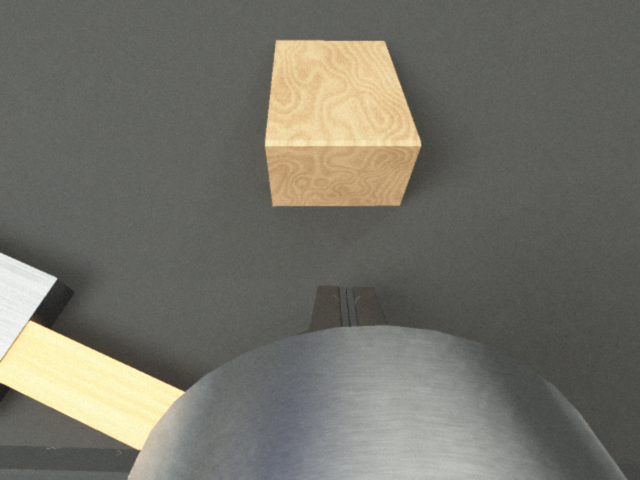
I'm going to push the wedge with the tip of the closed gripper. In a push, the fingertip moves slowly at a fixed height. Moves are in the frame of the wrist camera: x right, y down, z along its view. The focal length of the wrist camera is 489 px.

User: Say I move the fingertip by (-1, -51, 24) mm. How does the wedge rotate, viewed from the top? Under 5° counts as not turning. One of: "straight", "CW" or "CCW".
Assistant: straight
